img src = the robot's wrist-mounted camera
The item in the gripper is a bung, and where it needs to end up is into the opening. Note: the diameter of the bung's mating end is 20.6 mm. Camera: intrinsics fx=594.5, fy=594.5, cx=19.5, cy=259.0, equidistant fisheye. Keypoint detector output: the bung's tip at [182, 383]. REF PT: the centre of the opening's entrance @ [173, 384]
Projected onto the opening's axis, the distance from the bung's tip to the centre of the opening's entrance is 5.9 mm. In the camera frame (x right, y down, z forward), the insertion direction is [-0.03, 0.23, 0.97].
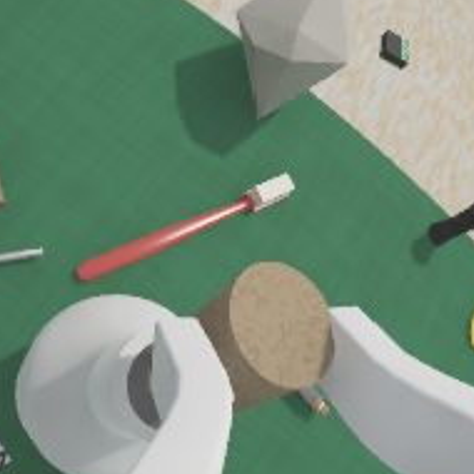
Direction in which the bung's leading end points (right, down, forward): [-0.22, 0.43, 0.87]
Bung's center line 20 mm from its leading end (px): [231, 355]
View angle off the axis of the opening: 16°
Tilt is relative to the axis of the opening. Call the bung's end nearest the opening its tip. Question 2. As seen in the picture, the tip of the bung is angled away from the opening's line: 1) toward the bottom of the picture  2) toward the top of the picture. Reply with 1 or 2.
1
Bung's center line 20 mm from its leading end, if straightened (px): [213, 379]
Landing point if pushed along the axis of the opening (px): [174, 383]
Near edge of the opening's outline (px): [126, 389]
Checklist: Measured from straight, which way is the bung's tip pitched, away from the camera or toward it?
The tip is pitched 13° toward the camera.
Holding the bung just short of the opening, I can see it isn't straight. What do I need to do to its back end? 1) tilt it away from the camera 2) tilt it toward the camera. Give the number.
2
